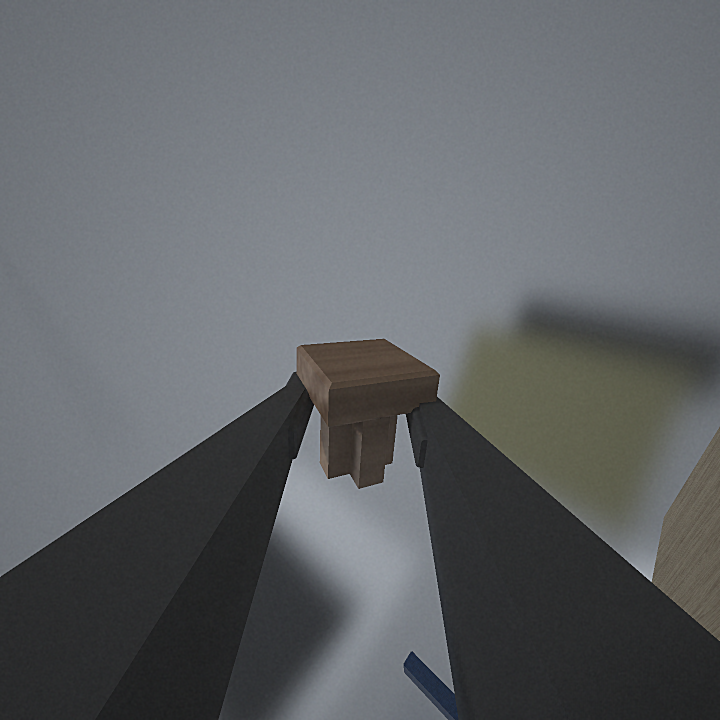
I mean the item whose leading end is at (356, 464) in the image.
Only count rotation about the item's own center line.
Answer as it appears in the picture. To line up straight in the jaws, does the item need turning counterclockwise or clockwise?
Clockwise
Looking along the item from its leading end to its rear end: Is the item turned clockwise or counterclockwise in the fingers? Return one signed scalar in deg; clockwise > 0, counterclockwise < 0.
25
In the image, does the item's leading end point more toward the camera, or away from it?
Away
